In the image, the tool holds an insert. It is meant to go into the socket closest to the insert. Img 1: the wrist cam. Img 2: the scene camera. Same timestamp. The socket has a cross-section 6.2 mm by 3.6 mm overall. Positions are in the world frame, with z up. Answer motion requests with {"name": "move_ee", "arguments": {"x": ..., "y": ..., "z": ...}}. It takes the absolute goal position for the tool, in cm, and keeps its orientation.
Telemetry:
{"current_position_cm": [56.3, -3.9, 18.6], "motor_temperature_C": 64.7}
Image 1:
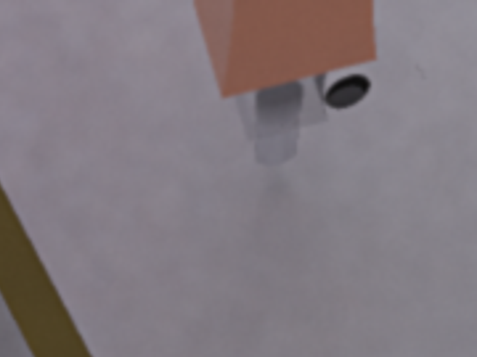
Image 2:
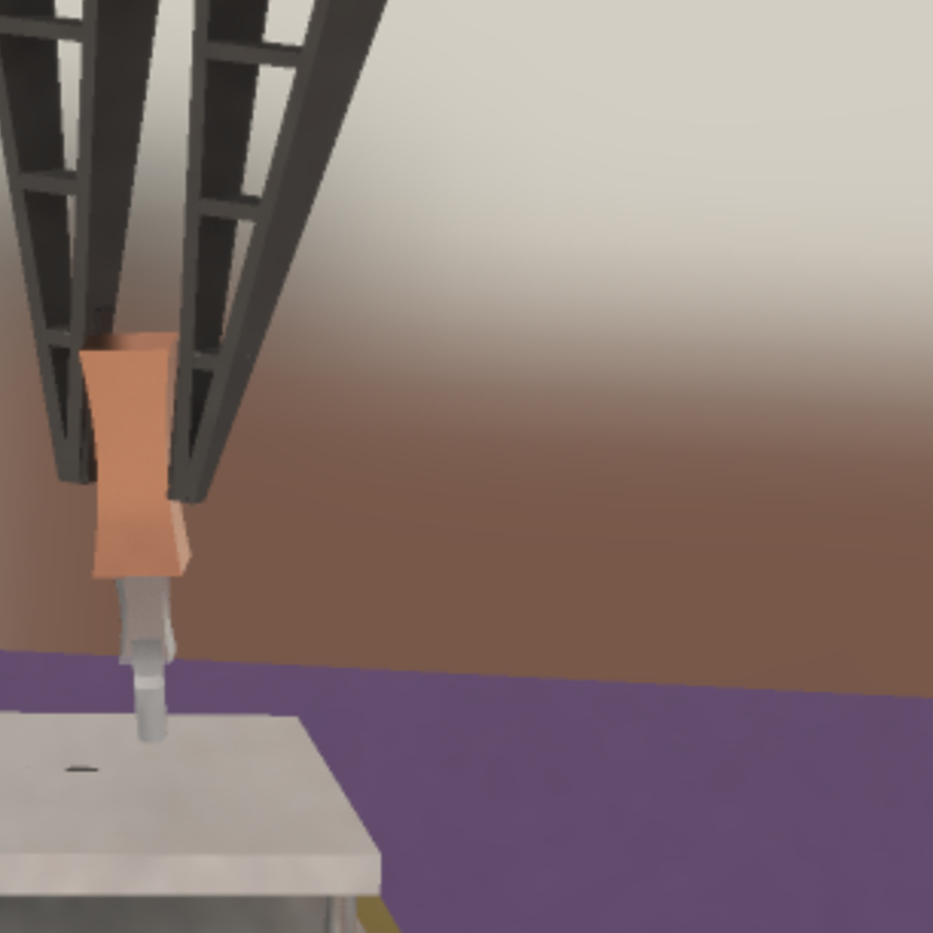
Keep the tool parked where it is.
{"name": "move_ee", "arguments": {"x": 56.3, "y": -3.9, "z": 18.6}}
